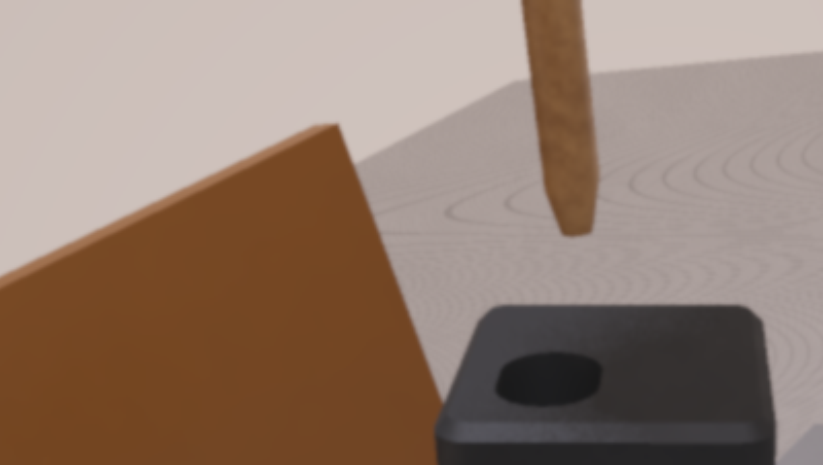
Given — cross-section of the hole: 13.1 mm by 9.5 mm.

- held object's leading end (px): (577, 228)
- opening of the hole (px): (549, 378)
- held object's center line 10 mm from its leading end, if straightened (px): (573, 108)
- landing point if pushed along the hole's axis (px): (584, 390)
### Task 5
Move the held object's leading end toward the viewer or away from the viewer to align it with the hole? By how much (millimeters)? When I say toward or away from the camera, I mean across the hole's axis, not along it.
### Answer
3 mm away
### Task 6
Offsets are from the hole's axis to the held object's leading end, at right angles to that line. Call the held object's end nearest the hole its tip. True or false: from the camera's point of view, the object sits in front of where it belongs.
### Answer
True
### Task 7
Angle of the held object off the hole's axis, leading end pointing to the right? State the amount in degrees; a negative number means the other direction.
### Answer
4.3
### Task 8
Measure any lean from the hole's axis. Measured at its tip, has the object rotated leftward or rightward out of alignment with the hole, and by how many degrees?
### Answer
Rightward, 4.3°
